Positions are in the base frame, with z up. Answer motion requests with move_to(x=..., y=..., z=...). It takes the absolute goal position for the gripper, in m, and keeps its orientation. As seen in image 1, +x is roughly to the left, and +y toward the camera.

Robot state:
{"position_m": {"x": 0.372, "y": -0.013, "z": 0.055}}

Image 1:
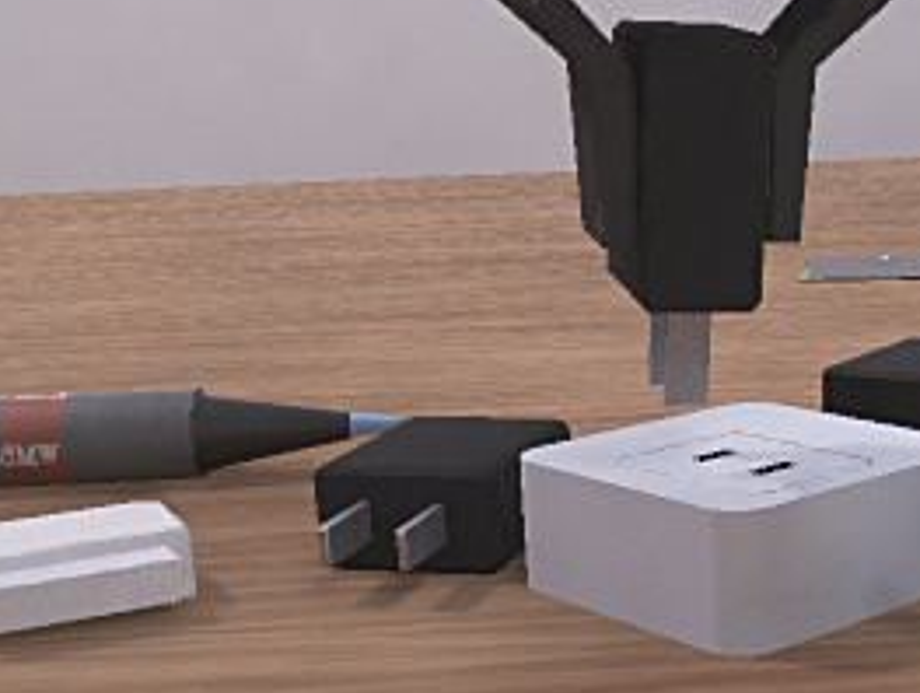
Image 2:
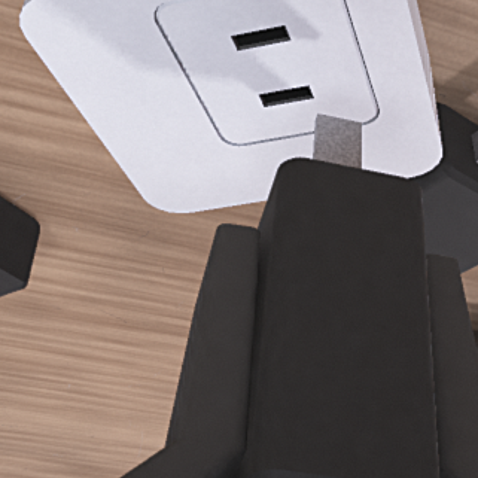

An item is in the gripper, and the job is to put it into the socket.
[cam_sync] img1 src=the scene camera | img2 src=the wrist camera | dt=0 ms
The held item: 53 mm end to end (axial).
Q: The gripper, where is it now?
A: {"x": 0.372, "y": -0.013, "z": 0.055}
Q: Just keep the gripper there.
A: move_to(x=0.372, y=-0.013, z=0.055)
